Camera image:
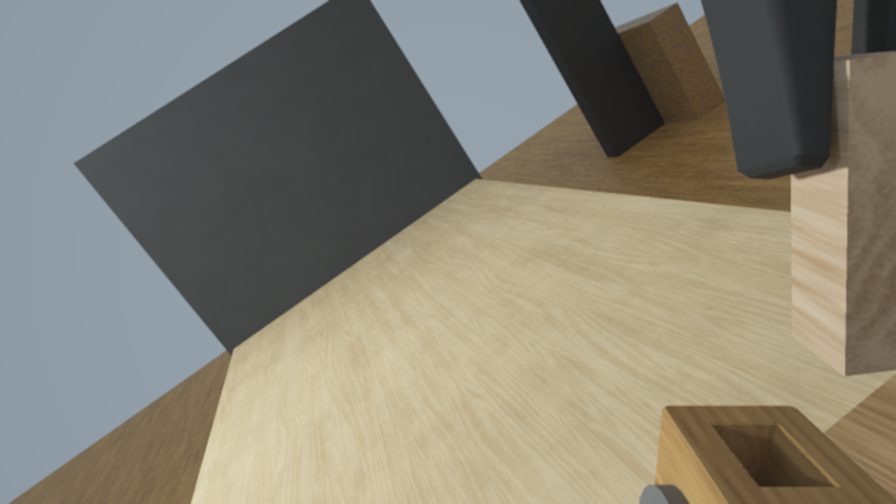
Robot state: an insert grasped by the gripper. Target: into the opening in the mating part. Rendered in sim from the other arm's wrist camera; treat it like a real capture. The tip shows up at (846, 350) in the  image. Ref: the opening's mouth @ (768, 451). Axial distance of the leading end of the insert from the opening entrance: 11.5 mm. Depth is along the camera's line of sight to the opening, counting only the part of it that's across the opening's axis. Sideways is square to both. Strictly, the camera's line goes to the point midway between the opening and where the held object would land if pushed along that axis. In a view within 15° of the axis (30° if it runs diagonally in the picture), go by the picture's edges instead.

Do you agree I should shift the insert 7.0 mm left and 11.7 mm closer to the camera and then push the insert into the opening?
No. Swing the insert's back end 7° right and 4° farther from the camera, pivoting on its tip. Then make that move, and slide it straight in.

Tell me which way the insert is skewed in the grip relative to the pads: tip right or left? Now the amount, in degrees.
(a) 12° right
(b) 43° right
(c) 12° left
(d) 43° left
a

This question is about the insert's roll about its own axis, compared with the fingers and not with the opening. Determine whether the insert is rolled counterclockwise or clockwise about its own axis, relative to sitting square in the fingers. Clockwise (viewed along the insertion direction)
Clockwise

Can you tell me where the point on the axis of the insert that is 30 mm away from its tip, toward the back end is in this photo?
(850, 128)

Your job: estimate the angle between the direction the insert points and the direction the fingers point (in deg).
19°

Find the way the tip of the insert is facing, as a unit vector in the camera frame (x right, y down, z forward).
[0.15, 0.96, 0.25]

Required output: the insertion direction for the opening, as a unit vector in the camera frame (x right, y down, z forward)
[0.00, 0.97, 0.26]

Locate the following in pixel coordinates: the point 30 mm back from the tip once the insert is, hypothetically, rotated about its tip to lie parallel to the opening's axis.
(886, 125)

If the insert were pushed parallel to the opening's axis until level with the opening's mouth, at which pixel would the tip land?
(833, 427)

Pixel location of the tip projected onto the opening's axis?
(780, 370)
